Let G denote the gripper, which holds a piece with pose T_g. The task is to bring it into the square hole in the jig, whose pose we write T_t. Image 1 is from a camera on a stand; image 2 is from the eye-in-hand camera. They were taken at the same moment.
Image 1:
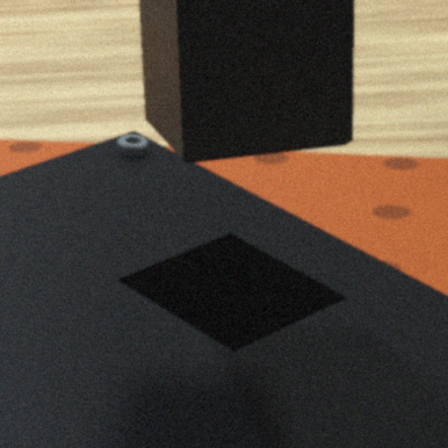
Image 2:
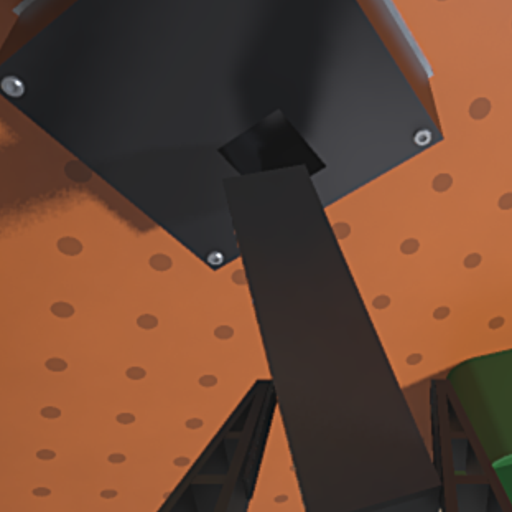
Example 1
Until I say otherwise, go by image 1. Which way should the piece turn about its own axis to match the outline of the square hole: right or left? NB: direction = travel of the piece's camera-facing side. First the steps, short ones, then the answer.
Across its leading end, its midline runs from (169, 143) to (320, 126)
Matched to the square hole, that would run from (189, 152) to (297, 118)
So it's rolled about 31° left
Answer: right

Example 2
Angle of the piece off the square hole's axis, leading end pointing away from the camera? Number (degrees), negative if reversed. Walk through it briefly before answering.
If it were straight, the piece would be seen about 66° from end-on
It's seen about 76° from end-on
Its tail end leans 76 - 66 = 10° away from the camera, so its leading end points toward the camera
Answer: -10

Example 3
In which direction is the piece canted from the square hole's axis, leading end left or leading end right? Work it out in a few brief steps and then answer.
Leading end at (245, 135)
10 mm back along its center line: (243, 64)
If it were straight, that would be at (253, 68)
The difference has a component of 10.4 px left
At about 7.12 px/mm, that's 10.4 / 7.12 = 1.5 mm
Its tail end leans asin(1.5 / 10) = 9° that way, so its leading end points right
Answer: right

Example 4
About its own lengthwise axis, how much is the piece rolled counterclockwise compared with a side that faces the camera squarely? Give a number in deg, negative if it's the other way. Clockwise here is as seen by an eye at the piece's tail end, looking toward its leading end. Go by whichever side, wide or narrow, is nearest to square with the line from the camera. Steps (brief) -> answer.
Across its leading end, its midline runs from (169, 143) to (320, 126)
Square to the camera, that would run from (167, 138) to (323, 131)
So it's rolled about 15° counterclockwise
Answer: +15
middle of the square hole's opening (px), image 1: (232, 288)
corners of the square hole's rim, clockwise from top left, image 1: (116, 279), (230, 232), (347, 297), (234, 351)
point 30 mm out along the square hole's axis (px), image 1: (255, 106)
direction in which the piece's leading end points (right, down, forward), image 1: [0.06, 0.89, 0.46]
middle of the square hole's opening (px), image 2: (272, 158)
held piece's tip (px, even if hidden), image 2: (269, 205)
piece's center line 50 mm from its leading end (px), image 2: (305, 311)
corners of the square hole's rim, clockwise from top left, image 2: (216, 150), (278, 108), (327, 166), (267, 202)
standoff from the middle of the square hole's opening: 25.8 mm
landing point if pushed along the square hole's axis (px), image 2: (271, 155)
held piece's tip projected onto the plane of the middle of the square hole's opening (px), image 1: (225, 290)
